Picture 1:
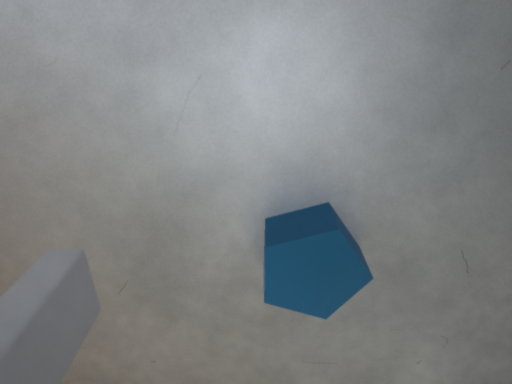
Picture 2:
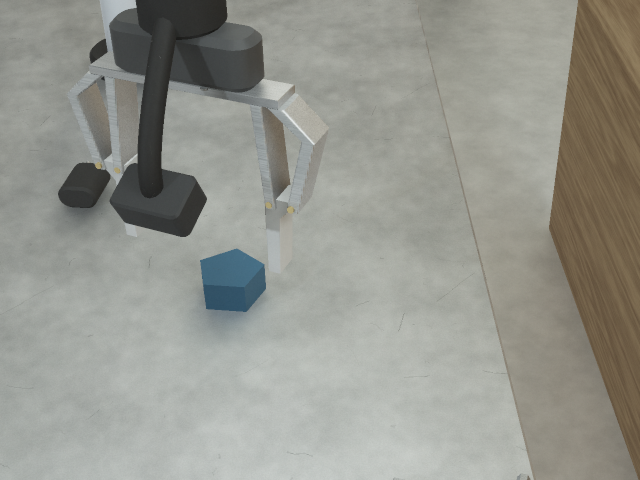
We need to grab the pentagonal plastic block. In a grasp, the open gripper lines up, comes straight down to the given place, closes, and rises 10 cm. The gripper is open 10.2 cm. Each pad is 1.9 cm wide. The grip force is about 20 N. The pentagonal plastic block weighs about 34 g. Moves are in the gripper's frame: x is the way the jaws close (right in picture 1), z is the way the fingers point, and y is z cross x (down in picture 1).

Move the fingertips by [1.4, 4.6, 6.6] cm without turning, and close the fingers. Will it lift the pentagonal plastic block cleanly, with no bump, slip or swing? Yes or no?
Yes

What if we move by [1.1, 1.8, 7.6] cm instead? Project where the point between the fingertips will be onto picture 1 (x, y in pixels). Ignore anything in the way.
[308, 198]

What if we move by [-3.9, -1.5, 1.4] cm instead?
[148, 199]

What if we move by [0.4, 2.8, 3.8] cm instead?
[300, 270]

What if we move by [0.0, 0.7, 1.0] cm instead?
[299, 274]

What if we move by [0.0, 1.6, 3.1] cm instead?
[292, 255]

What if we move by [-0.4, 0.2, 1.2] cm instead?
[284, 257]

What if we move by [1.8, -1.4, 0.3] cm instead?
[387, 225]

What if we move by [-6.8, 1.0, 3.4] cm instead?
[94, 237]
